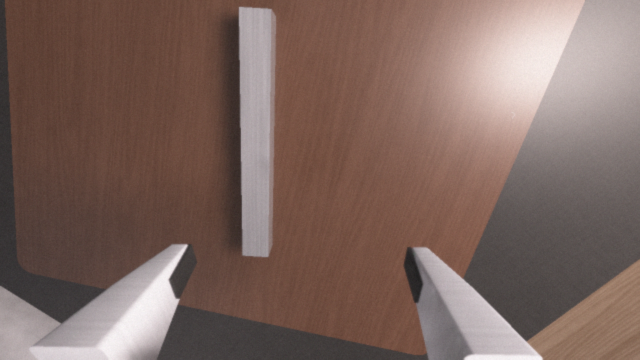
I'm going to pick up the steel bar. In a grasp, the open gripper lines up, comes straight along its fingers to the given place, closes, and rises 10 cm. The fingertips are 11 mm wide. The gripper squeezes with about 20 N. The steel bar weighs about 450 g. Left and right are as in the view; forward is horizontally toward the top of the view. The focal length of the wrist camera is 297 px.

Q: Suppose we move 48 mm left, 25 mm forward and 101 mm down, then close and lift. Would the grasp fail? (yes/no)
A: no

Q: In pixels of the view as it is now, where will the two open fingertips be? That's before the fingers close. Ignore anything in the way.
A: [183, 150] and [305, 151]

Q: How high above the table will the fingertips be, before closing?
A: 5 mm
